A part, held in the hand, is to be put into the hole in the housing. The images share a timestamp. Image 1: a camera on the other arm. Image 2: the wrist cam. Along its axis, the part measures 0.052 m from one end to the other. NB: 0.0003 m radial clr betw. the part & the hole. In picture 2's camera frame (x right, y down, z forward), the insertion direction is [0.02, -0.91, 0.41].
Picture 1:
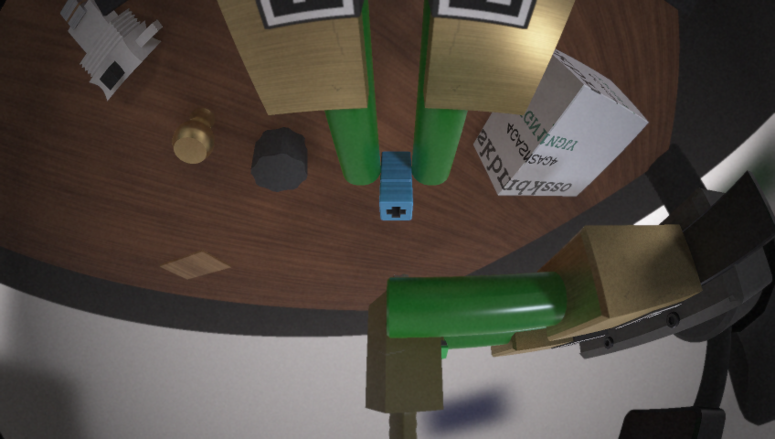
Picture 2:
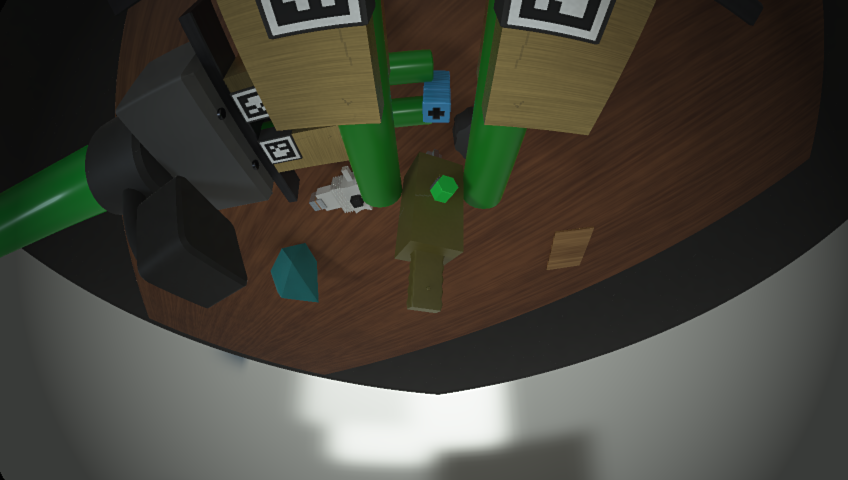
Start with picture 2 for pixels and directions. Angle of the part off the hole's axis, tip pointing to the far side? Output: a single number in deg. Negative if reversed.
0
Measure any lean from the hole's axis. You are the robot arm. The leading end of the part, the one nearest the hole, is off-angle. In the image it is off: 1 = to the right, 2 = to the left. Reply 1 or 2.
1
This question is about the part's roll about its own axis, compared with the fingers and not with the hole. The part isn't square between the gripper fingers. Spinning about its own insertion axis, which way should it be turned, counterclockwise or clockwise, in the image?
counterclockwise
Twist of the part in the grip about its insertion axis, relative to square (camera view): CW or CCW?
CW
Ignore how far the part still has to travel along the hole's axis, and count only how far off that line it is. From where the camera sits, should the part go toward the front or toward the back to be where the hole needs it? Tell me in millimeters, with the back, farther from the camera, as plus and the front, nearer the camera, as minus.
+1.6 mm
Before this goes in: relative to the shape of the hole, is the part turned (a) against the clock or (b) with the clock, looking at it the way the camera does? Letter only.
b
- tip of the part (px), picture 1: (401, 277)
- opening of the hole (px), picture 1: (396, 212)
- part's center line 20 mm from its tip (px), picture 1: (402, 347)
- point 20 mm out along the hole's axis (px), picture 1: (396, 269)
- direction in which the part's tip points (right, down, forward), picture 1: [0.00, -0.83, 0.56]
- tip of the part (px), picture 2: (433, 154)
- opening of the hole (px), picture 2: (436, 113)
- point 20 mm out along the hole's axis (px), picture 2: (435, 151)
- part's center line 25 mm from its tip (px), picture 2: (429, 218)
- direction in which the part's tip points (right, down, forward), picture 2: [0.05, -0.91, 0.41]
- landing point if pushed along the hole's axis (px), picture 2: (434, 110)
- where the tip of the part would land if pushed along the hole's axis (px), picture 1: (400, 210)
